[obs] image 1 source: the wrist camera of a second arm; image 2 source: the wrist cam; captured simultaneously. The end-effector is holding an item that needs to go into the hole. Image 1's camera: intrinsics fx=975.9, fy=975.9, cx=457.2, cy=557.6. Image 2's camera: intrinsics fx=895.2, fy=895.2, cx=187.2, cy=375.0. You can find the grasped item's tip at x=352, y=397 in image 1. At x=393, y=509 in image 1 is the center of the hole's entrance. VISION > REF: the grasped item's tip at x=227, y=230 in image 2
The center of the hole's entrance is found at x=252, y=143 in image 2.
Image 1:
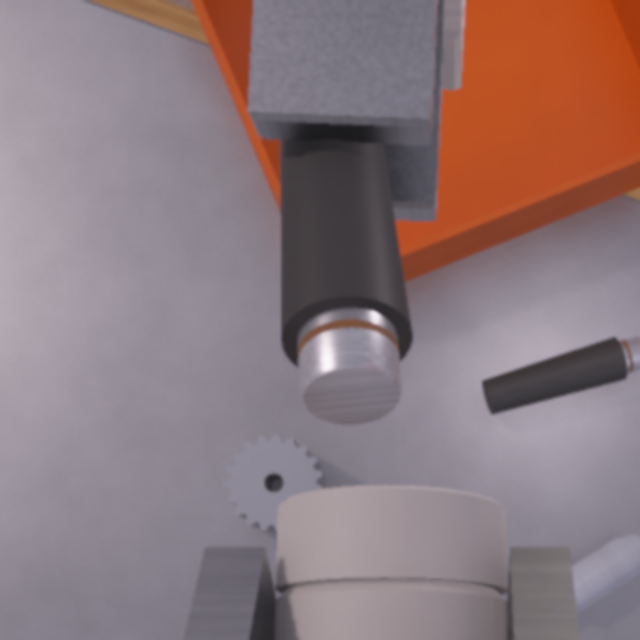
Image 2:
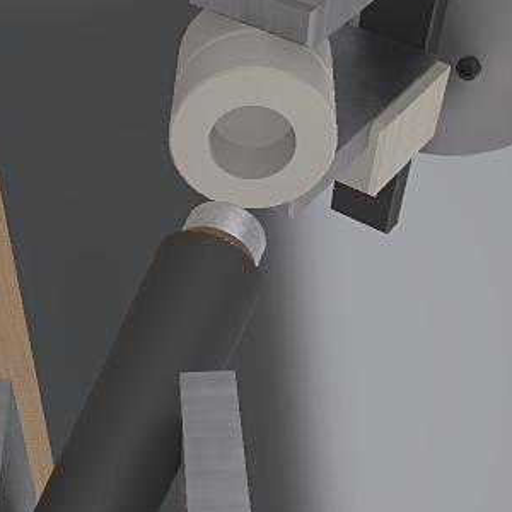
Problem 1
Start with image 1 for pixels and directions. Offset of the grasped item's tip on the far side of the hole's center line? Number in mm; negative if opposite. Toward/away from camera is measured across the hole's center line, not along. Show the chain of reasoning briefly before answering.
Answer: Image 1: tip at x=352, y=397, hole at x=393, y=509
Image 2: tip at x=227, y=230, hole at x=252, y=143
Let g be the gap along the axis, d the offset away from image 1's camera, and s the offset to the right in image 1
s ≈ -5.0 mm
In image 1 it looks 13.4 mm out along the axis: 0.98 g - 0.2 d = 13.4
In image 2 it looks -3.3 mm across the axis (right is positive): -1.0 d - 0.06 s = -3.3
Solving: g = 14.4 mm, d = 3.6 mm
Answer: 3.6

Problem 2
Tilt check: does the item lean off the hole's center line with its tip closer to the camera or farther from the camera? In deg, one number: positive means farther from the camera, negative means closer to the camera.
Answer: -18

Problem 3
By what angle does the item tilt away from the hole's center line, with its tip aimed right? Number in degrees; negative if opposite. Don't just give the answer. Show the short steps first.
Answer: Tip at x=352, y=397
30 mm back along its center line: x=337, y=211
If it were straight, that would be at x=356, y=165
The difference has a component of 20.2 px left
At about 7.82 px/mm, that's 20.2 / 7.82 = 2.6 mm
Its rear end leans asin(2.6 / 30) = 5° that way, so its tip points right
Answer: 5

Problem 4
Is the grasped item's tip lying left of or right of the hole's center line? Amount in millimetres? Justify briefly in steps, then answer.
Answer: Tip at x=352, y=397, hole at x=393, y=509
Gap along the axis ≈ 14.3 mm
Pushed straight in, it lands at x=350, y=514
Its miss has a component of 42.9 px left
Scale that way ≈ 8.64 px/mm
Offset = 42.9 / 8.64 = 5.0 mm
Answer: Left, 5.0 mm
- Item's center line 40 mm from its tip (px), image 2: x=123, y=453
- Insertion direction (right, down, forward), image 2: [0.06, -0.76, 0.64]
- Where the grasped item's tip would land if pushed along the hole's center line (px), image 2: x=230, y=171
